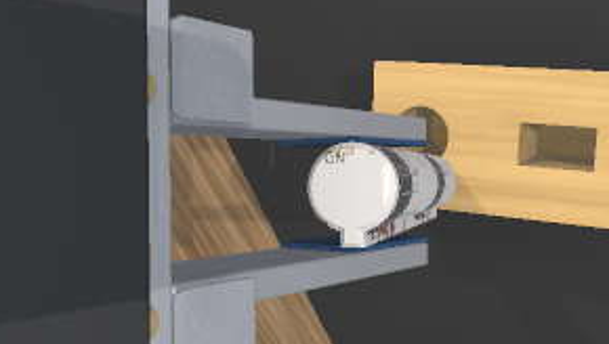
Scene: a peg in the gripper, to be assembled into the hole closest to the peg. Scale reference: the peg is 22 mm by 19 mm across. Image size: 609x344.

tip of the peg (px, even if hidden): (429, 181)
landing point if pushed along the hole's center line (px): (434, 179)
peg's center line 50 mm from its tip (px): (400, 183)
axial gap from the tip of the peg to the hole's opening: 5.3 mm
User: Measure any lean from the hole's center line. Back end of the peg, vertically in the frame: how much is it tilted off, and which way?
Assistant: 4°, up
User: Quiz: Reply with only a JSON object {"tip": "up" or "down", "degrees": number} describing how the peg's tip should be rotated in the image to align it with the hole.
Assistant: {"tip": "up", "degrees": 4}
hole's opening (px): (420, 135)
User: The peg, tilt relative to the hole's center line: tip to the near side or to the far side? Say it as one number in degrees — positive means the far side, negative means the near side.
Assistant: 12
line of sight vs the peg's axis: 10°
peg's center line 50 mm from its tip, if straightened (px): (369, 207)
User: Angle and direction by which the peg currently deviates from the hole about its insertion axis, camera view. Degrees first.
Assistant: 5° counterclockwise
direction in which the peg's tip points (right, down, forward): [0.12, 0.00, 0.99]
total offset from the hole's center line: 16.8 mm
